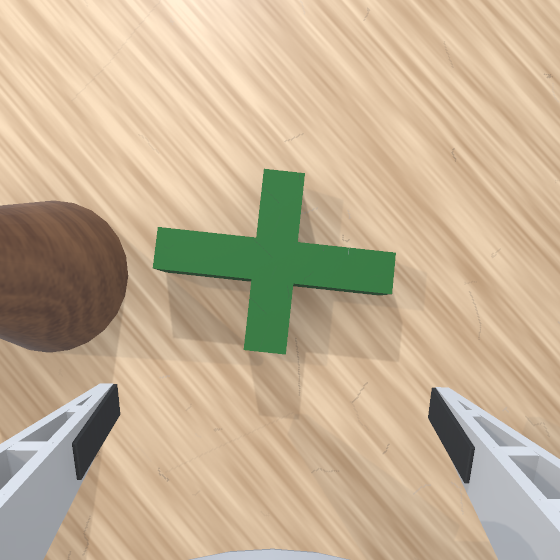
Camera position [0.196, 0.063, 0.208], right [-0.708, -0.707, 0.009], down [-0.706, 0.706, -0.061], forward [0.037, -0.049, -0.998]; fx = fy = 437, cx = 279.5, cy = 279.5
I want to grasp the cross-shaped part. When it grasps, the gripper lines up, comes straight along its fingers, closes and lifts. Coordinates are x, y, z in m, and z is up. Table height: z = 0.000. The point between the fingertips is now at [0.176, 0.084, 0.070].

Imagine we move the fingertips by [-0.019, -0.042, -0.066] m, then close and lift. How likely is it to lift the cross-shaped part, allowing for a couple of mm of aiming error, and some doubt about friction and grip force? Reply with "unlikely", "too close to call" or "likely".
unlikely
